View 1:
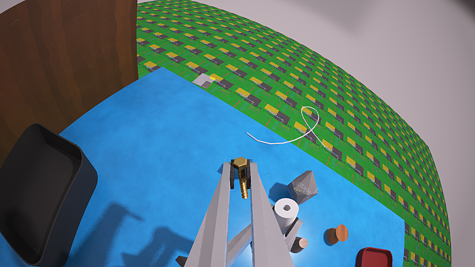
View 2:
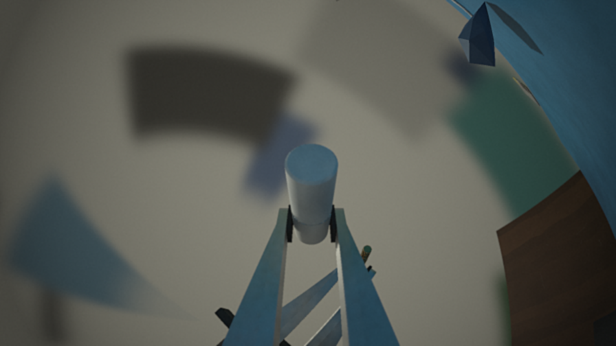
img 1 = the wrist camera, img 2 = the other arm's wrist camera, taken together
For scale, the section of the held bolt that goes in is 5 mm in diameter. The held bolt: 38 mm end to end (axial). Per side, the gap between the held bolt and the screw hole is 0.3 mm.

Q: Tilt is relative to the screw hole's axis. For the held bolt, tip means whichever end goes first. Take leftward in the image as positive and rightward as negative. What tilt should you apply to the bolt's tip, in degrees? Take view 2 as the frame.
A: -3°
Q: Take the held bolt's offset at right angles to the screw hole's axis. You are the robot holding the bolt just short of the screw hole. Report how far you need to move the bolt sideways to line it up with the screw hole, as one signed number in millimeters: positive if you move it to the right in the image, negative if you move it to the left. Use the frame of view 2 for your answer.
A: -32.2 mm
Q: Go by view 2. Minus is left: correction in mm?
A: -32.2 mm
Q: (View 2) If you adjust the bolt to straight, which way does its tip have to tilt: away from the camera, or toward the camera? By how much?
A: Toward the camera, 5 degrees
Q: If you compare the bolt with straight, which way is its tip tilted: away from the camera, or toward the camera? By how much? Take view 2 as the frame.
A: Away from the camera, 5 degrees
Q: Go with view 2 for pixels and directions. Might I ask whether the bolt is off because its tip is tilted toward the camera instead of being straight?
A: No
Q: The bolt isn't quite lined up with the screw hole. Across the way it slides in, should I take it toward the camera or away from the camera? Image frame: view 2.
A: away
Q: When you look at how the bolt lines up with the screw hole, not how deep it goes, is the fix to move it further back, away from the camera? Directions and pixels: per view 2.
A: Yes
